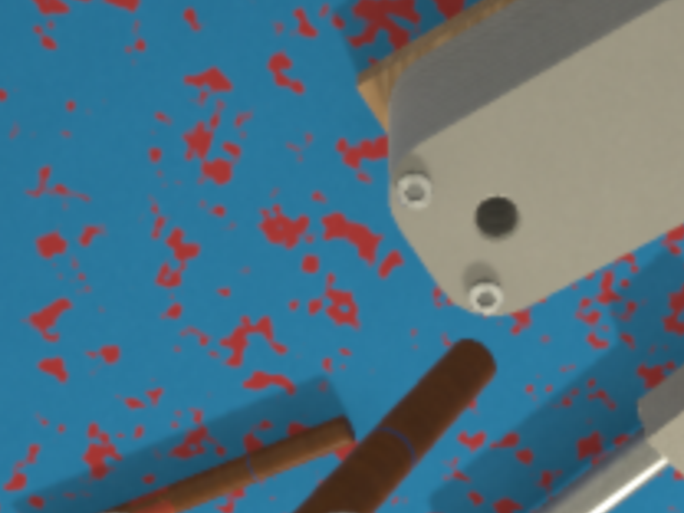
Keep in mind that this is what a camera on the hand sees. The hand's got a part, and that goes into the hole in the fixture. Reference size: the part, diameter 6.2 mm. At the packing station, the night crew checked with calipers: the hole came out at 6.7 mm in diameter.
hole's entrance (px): (496, 218)
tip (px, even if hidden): (474, 360)
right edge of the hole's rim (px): (518, 215)
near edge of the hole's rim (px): (494, 198)
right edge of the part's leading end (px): (494, 362)
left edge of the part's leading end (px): (454, 357)
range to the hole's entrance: 22.2 cm
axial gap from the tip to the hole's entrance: 54.9 mm
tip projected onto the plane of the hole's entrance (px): (455, 171)
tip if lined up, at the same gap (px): (525, 412)
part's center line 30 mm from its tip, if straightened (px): (489, 511)
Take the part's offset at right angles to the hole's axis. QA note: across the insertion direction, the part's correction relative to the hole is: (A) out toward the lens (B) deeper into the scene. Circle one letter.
B
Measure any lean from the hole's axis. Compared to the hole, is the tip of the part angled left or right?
Right.
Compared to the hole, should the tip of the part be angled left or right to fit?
Left.
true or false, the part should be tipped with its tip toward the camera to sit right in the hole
true
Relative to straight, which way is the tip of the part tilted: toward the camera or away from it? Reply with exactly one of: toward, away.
away
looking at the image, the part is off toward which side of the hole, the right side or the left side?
the left side
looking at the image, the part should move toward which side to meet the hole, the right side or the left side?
the right side
